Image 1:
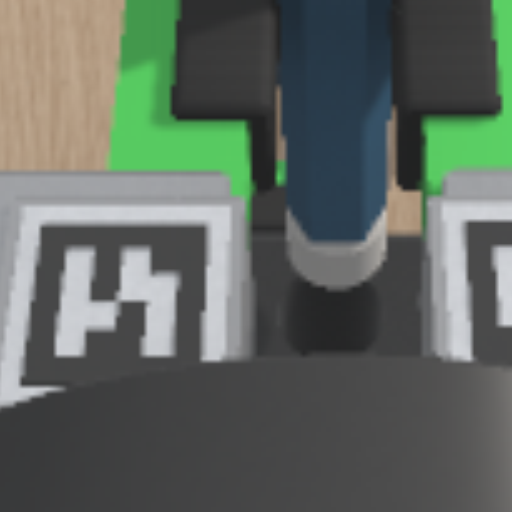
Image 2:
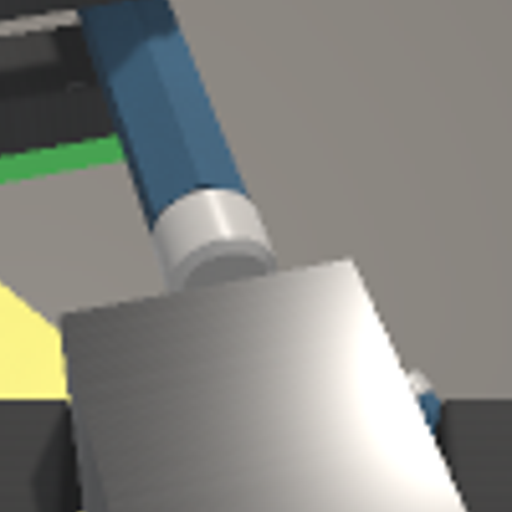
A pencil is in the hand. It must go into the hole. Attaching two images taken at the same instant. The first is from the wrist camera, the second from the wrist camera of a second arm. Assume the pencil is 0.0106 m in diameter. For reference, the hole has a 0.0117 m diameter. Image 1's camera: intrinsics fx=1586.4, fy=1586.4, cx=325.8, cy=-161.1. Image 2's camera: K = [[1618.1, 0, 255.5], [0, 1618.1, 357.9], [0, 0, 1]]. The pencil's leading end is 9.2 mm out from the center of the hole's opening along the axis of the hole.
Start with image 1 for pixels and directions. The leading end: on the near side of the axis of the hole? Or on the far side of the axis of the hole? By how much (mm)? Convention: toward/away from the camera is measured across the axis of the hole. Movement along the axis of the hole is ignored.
2.8 mm to the far side
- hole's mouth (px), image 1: [330, 313]
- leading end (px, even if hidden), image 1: [336, 248]
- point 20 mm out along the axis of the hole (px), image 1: [329, 218]
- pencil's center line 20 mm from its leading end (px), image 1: [336, 144]
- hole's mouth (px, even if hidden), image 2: [221, 369]
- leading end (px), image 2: [225, 287]
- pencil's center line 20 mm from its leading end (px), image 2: [175, 152]
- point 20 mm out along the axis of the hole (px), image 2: [169, 222]
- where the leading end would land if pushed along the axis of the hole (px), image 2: [251, 358]
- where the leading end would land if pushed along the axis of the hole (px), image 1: [336, 290]

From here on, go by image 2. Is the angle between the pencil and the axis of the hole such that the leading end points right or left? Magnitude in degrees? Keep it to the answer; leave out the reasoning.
0°
